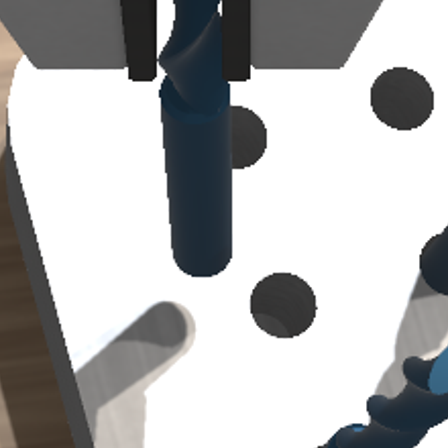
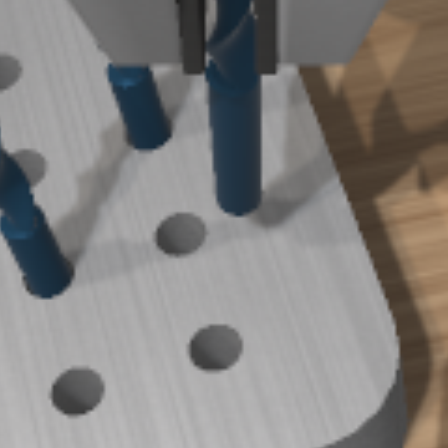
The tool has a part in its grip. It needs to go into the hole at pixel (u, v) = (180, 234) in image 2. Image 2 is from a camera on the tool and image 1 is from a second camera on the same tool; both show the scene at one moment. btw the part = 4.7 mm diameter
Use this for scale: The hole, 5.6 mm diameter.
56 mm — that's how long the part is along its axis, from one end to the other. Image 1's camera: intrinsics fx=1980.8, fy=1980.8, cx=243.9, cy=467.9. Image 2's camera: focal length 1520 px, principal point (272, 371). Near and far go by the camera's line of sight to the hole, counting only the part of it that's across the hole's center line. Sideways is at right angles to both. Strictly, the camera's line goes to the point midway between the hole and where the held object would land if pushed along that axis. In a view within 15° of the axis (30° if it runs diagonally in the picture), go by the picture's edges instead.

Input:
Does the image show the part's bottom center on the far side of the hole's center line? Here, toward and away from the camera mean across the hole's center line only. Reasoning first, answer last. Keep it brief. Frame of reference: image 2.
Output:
Image 2: bottom at (239, 196), hole at (180, 234)
Image 1: bottom at (202, 253), hole at (283, 305)
Let g be the gap along the axis, d the offset away from image 2's camera, and s the offset to the right in image 2
s ≈ 6.9 mm
In image 2 it looks 1.7 mm out along the axis: 0.58 g + 0.82 d - 0.03 s = 1.7
In image 1 it looks 0.2 mm out along the axis: 0.29 g - 0.67 d - 0.68 s = 0.2
Solving: g = 8.4 mm, d = -3.6 mm
So: No

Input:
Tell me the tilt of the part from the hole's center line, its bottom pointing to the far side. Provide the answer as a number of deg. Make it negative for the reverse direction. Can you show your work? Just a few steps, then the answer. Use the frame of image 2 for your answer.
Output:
If it were straight, the part would be seen about 36° from end-on
It's seen about 26° from end-on
Its top leans 36 - 26 = 10° to the near side, so its bottom points to the far side
So: 10

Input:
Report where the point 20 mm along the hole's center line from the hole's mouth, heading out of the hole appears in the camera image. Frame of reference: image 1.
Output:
(325, 235)

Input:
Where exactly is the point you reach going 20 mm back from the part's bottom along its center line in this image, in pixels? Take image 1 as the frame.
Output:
(196, 126)

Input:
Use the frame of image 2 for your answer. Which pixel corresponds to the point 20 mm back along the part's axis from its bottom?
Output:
(234, 98)

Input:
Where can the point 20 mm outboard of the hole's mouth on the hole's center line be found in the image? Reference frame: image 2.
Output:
(141, 119)

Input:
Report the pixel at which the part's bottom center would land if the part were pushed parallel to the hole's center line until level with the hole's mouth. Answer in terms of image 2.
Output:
(251, 242)

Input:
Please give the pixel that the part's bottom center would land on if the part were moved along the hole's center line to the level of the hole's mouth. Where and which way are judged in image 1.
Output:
(190, 281)
